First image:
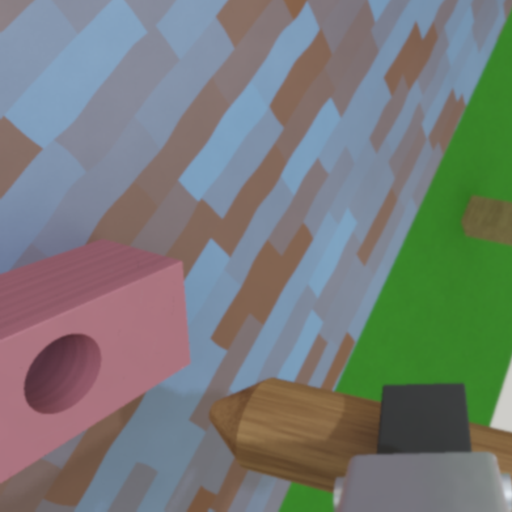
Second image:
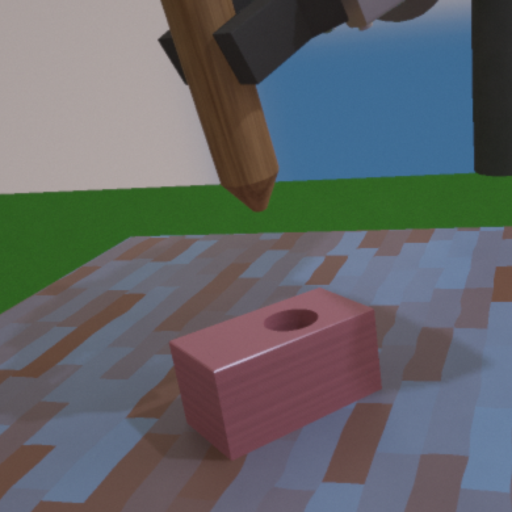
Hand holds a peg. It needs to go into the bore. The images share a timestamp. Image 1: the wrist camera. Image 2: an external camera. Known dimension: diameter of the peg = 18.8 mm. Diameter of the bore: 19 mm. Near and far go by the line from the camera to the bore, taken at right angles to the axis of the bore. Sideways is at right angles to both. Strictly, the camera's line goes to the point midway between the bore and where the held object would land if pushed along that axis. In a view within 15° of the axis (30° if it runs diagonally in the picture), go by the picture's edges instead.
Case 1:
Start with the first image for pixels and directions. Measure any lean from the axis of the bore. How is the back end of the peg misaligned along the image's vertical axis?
Tilted up
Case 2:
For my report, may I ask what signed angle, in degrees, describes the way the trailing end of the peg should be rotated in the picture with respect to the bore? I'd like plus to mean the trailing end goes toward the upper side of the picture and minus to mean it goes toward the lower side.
-6°
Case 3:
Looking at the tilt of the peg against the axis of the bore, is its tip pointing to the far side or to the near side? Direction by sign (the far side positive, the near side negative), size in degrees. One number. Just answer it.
-6
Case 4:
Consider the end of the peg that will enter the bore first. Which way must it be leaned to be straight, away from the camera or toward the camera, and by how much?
Away from the camera, 6°
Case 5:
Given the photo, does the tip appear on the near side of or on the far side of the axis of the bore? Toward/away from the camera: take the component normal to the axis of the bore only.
Far side
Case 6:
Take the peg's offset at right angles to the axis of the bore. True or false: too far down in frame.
False
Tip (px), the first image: (214,410)
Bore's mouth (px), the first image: (64,373)
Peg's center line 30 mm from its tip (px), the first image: (343,442)
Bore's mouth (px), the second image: (290,319)
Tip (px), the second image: (260,209)
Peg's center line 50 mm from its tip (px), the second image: (210,46)
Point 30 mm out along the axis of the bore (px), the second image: (278,236)
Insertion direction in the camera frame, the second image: [0.09, 0.92, 0.39]
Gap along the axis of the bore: 40.5 mm
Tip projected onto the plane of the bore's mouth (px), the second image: (278,325)
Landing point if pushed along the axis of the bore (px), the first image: (86,359)
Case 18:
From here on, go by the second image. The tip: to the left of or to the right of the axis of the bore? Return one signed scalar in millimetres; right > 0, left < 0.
-4.5
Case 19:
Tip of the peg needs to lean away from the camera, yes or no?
No
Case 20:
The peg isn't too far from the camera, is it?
No, it isn't.
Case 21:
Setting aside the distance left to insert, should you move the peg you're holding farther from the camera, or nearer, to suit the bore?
Farther
